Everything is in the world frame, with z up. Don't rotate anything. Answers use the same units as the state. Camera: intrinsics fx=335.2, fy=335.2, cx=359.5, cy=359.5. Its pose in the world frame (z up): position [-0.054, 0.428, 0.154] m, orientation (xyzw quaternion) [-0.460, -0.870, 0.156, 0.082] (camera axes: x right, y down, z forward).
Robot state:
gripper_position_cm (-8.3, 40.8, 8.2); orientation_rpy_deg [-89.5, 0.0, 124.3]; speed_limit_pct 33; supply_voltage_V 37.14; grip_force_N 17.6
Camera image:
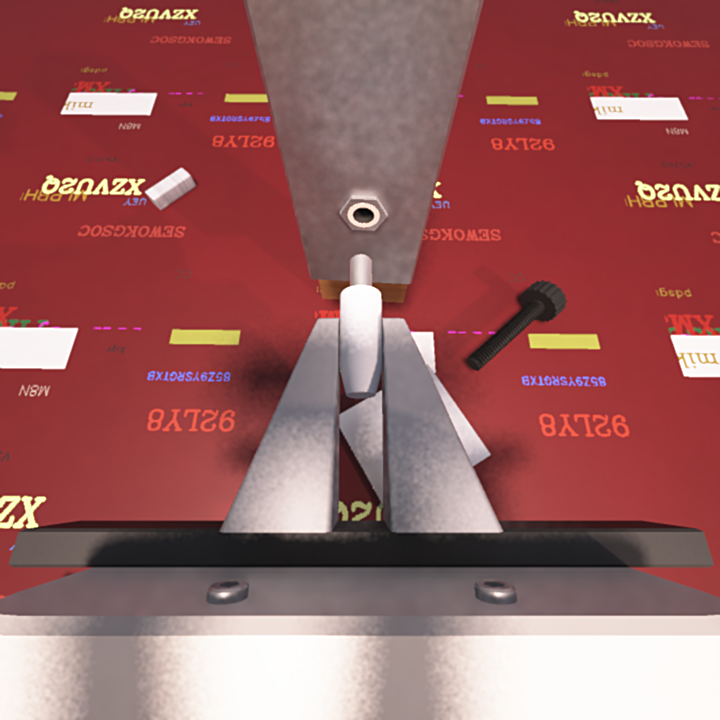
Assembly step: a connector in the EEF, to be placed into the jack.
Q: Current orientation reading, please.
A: [-89.5, 0.0, 124.3]
